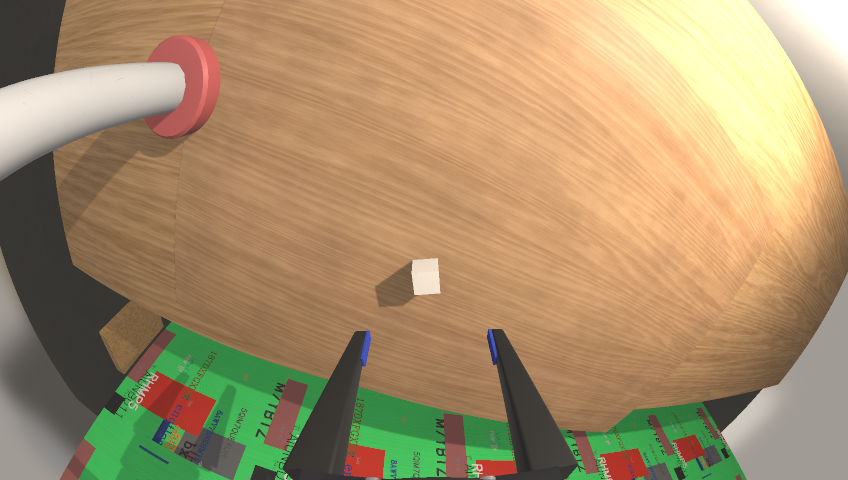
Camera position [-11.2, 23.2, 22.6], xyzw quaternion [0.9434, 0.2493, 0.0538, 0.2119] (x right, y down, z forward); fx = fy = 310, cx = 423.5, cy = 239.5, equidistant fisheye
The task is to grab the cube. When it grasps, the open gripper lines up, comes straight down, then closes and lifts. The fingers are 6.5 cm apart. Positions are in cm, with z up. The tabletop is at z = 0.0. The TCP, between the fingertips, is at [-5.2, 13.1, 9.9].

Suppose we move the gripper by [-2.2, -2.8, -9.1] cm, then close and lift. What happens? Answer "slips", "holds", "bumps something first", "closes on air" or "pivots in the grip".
bumps something first

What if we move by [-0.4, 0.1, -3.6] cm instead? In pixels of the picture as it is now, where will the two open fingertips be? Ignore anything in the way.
[373, 293] and [473, 292]

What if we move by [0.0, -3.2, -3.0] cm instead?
[358, 333] and [452, 333]

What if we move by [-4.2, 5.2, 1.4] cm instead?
[325, 237] and [483, 234]

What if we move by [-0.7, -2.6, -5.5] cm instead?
[358, 302] and [446, 302]

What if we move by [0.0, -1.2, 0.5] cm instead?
[361, 352] and [475, 352]

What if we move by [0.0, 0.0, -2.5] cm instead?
[376, 307] and [481, 305]

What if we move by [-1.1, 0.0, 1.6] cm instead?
[346, 347] and [475, 347]

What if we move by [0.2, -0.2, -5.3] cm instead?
[382, 286] and [475, 285]
